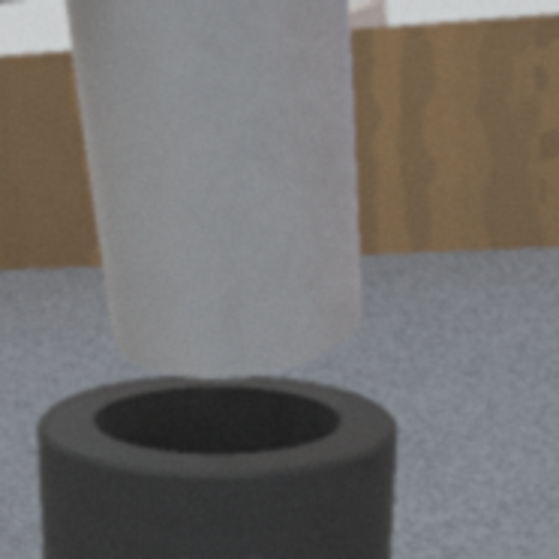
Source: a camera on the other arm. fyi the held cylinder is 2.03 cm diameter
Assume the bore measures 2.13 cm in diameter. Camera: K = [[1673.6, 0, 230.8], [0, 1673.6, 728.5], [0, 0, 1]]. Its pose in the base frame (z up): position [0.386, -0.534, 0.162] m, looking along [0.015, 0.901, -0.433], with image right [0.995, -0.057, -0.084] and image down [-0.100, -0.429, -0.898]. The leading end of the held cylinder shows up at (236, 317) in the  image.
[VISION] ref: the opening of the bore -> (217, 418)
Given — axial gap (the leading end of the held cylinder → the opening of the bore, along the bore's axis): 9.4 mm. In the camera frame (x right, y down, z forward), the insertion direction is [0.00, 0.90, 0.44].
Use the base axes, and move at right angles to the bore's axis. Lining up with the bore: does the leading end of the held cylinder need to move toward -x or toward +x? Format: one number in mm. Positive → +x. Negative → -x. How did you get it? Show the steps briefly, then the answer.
Move to the right ≈ -1.6 mm, along [0.99, -0.06, -0.09]
Move further from the camera ≈ 3.6 mm, along [0.06, 1.00, 0.01]
x: -1.6 × 0.99 + 3.6 × 0.06 = -1.4 mm
So: -1.4

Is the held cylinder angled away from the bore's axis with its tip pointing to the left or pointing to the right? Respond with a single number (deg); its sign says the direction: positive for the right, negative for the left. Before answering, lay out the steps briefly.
Tip at (236, 317)
20 mm back along its center line: (213, 67)
If it were straight, that would be at (238, 53)
The difference has a component of 24.8 px to the left
At about 13.37 px/mm, that's 24.8 / 13.37 = 1.9 mm
Its tail end leans asin(1.9 / 20) = 5° that way, so its tip points to the right
So: 5

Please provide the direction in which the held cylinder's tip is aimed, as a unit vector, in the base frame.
[0.02, 0.24, -0.97]

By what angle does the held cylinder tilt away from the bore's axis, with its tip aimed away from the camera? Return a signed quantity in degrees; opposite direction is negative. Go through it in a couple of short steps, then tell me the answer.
If it were straight, the held cylinder would be seen about 77° from end-on
It's seen about 64° from end-on
Its tail end leans 77 - 64 = 13° nearer to the camera, so its tip points further from the camera
So: 13

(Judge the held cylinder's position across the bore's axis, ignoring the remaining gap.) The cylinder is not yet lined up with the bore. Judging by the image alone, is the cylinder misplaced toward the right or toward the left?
Toward the right

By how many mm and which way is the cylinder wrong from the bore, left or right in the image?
1.6 mm right

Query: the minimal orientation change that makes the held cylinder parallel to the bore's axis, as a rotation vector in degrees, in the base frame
[-13, 6, 1]

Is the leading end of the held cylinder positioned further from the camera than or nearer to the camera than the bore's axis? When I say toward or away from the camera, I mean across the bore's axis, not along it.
Nearer

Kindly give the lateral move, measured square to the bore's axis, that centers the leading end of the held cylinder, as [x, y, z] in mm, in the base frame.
[-1.4, 3.7, 0.2]

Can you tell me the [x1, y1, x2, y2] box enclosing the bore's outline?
[92, 385, 340, 454]

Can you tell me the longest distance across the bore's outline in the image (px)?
248 px

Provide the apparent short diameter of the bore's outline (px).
69 px

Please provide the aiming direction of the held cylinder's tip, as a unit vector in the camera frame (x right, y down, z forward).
[0.09, 0.77, 0.64]

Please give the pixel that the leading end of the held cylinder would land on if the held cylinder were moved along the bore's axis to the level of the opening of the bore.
(236, 430)
